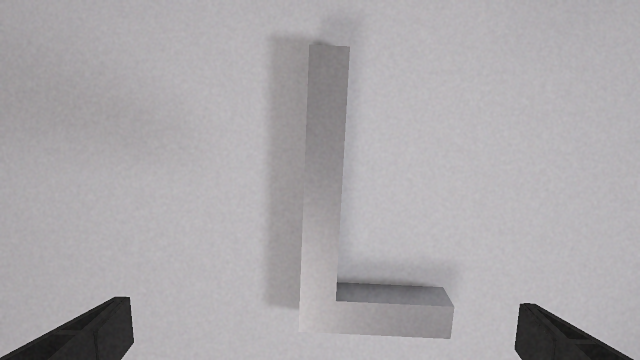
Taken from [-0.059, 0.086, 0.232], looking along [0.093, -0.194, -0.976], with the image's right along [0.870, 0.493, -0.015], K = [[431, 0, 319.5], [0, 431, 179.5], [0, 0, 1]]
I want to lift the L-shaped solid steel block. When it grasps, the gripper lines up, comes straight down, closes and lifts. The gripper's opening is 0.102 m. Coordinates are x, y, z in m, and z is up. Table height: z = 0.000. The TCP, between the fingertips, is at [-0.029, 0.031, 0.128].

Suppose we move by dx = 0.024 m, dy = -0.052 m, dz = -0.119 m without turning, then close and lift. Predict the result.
A finger hits the L-shaped solid steel block on the way in.
